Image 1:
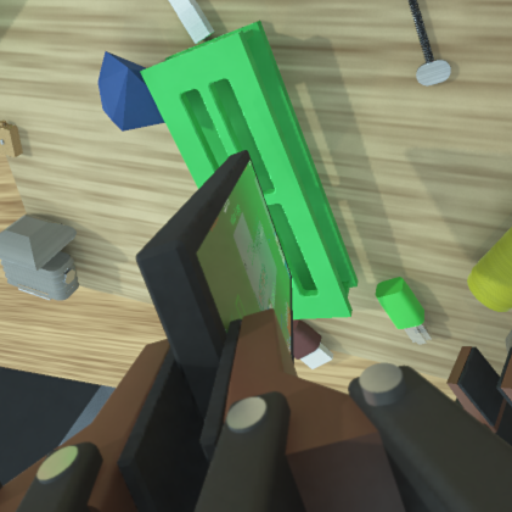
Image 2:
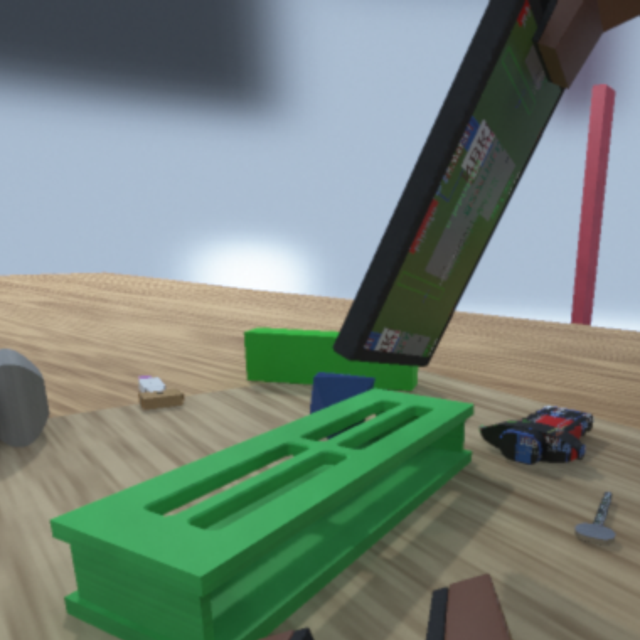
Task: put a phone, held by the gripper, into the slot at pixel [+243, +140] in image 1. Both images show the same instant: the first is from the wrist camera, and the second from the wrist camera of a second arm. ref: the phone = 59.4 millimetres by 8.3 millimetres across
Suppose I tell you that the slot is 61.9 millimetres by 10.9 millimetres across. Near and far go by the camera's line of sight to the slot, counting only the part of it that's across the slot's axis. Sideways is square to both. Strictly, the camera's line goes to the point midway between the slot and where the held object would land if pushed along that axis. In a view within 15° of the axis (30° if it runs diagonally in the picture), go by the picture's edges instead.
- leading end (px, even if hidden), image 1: x=261, y=217
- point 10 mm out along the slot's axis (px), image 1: x=235, y=149
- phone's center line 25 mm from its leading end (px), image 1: x=257, y=236
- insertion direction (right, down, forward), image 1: [0.32, -0.47, 0.82]
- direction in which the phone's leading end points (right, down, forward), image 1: [0.06, -0.17, 0.98]
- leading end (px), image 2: x=384, y=360
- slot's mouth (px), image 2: x=390, y=424
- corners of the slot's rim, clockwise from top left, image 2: x=335, y=444, x=414, y=404, x=434, y=408, x=360, y=450
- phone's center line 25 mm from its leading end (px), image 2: x=415, y=296
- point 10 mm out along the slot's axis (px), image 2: x=390, y=401
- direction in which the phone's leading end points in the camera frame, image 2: [-0.44, 0.87, 0.21]
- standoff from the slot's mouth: 33 mm
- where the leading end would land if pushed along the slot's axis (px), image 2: x=384, y=447
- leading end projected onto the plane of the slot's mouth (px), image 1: x=283, y=179
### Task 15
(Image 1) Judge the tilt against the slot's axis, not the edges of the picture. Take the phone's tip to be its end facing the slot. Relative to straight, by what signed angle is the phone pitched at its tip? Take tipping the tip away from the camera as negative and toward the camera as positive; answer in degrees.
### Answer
-25°
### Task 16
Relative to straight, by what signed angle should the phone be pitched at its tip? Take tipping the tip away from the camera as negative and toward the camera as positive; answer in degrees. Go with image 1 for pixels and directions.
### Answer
+25°
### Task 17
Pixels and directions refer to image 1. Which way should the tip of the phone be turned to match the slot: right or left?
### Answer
Right
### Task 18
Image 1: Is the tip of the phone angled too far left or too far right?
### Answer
Too far left
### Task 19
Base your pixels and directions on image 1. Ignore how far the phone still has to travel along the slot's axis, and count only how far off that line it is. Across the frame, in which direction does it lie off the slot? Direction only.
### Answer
right
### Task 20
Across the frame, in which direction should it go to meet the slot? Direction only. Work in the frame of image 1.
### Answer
left
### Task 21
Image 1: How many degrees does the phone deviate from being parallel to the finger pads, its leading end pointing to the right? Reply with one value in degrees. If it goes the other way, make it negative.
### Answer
0
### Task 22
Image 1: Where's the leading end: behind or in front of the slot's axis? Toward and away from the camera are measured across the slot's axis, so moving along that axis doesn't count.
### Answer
behind
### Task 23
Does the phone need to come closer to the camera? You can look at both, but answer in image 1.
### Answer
Yes.
